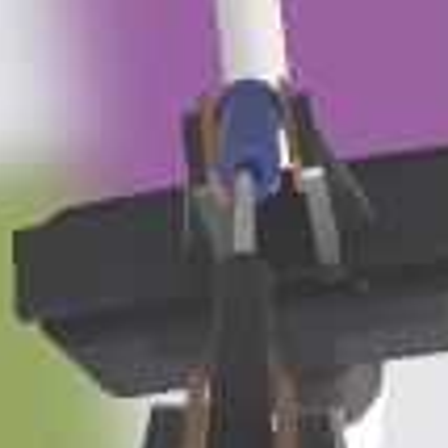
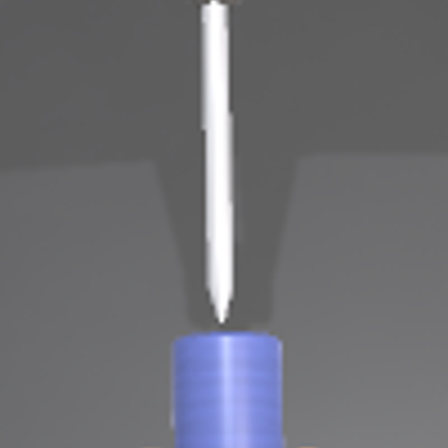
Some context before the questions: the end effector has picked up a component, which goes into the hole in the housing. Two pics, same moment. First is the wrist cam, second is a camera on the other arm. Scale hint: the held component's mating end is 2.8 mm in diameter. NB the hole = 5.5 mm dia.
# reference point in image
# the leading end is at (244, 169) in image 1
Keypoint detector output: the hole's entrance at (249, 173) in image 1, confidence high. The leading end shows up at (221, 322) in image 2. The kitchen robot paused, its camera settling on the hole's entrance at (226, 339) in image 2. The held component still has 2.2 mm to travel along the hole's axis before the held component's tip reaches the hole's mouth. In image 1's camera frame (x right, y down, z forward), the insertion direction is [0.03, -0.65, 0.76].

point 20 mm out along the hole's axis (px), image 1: (248, 220)
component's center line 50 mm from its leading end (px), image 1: (242, 309)
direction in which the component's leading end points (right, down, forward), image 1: [0.03, -0.65, 0.76]
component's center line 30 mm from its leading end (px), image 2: (216, 68)
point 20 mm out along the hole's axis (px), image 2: (222, 162)
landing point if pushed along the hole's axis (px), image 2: (222, 342)
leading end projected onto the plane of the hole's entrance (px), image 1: (244, 164)
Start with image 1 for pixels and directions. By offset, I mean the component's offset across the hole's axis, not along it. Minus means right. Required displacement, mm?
-0.8 mm
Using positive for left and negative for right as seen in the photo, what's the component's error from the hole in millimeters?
+0.8 mm
